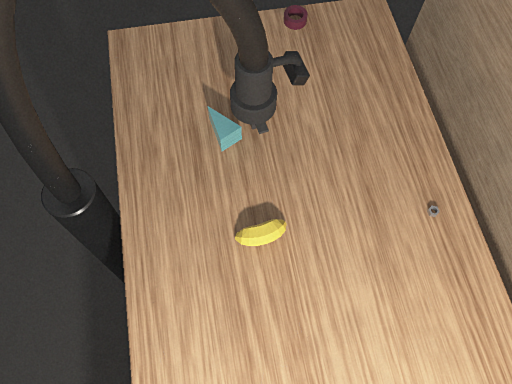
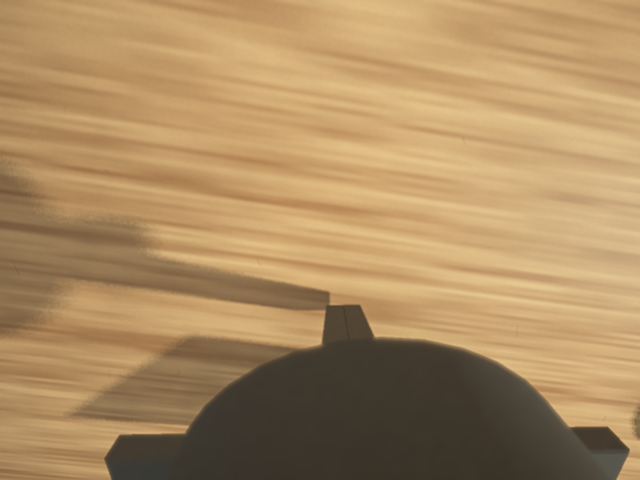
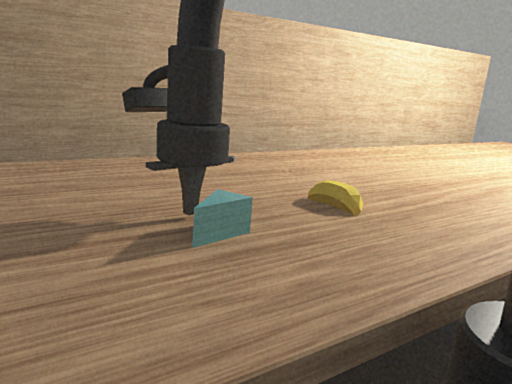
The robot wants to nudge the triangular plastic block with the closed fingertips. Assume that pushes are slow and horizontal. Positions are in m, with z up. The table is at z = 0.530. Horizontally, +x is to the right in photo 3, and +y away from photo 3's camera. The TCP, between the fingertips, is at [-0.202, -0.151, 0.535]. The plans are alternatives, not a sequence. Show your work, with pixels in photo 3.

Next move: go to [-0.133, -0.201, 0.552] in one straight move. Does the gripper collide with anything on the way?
Path of the gripper's tip: [190, 214] to [252, 219]
Height above the table: 0.005 m to 0.022 m
After 0.024 m, a finger hits the triangular plastic block at [217, 189].
Answer: Yes.

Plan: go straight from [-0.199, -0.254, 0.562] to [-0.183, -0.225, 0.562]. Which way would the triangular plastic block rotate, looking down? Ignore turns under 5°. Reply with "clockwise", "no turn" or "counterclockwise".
Center of mass: [221, 216]
Path: [177, 222] to [200, 213]
The line of the push goes through the center of mass.
That leaves almost no lever to turn it.
Answer: no turn
